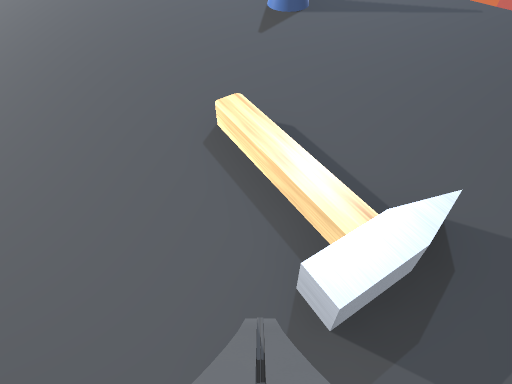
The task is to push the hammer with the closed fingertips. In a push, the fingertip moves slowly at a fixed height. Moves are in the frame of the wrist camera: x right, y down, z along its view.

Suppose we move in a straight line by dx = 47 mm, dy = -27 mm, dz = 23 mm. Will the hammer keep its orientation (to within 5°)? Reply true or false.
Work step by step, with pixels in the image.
The push goes from (260, 326) to (354, 252).
In the image, it goes mostly right.
The center of mass is at (366, 245). Projected to the push's height, it's at (369, 238).
The push's line passes through the center of mass.
Pushing right, through the center of mass, slides it with almost no turn.
Answer: true

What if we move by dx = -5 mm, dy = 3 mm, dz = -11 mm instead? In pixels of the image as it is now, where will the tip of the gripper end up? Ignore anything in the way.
(248, 345)

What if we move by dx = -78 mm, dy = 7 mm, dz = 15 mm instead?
(94, 327)
